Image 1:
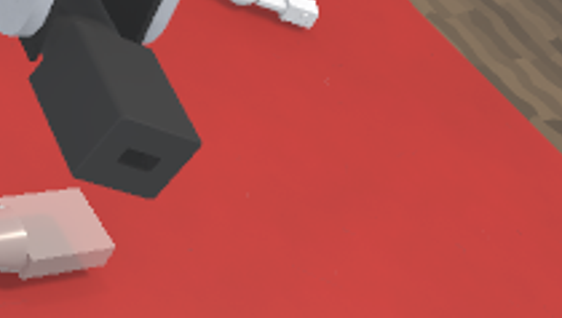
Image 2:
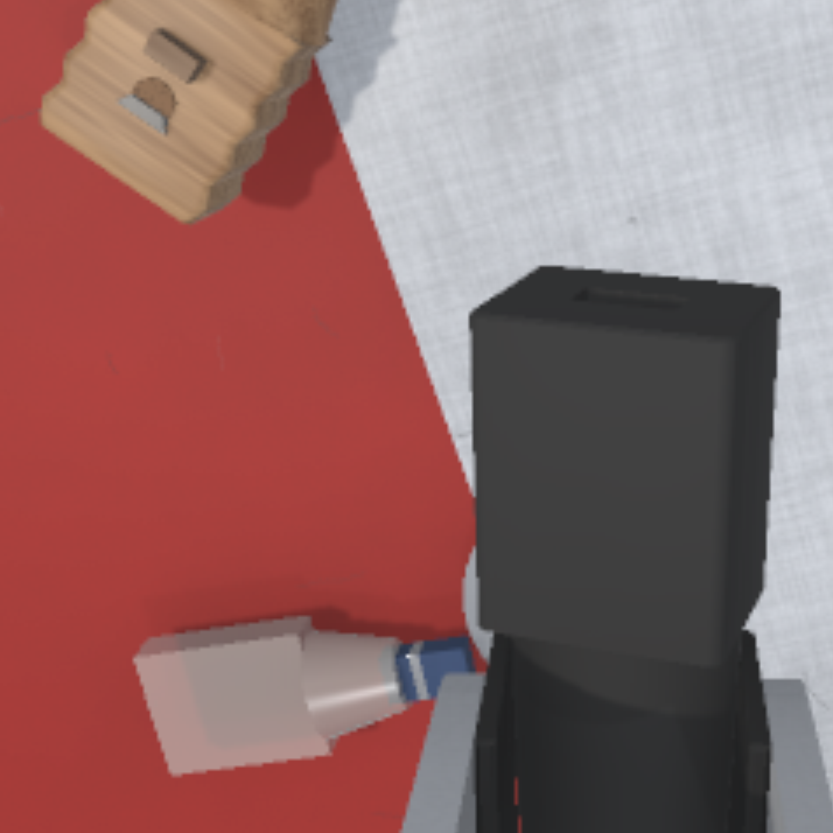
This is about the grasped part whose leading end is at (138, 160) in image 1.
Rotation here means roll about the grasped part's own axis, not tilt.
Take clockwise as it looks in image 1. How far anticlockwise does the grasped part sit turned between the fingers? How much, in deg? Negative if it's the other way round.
-17.1
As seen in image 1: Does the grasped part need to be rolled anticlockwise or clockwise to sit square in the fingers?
Anticlockwise
